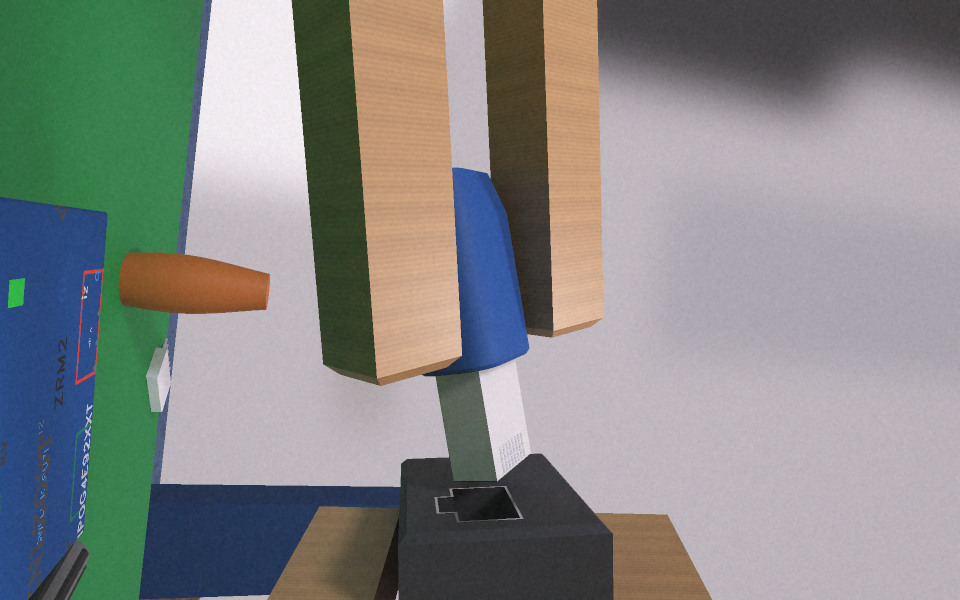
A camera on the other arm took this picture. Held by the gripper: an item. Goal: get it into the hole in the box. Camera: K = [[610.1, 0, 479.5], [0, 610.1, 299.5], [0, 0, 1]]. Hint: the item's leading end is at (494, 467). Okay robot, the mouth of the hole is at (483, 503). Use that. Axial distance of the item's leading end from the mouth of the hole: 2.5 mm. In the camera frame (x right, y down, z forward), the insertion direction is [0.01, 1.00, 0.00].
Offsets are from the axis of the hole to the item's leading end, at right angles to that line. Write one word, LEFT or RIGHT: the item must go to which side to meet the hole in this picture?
LEFT

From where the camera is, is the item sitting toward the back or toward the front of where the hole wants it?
back

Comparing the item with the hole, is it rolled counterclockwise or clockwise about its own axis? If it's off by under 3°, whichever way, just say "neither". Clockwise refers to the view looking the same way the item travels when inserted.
Clockwise

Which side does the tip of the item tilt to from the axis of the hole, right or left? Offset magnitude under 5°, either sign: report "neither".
Right

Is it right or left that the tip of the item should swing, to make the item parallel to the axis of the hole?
Left
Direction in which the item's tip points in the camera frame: [0.17, 0.99, 0.02]
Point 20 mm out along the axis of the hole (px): (481, 348)
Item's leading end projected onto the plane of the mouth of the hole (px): (494, 485)
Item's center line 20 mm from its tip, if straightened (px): (492, 326)
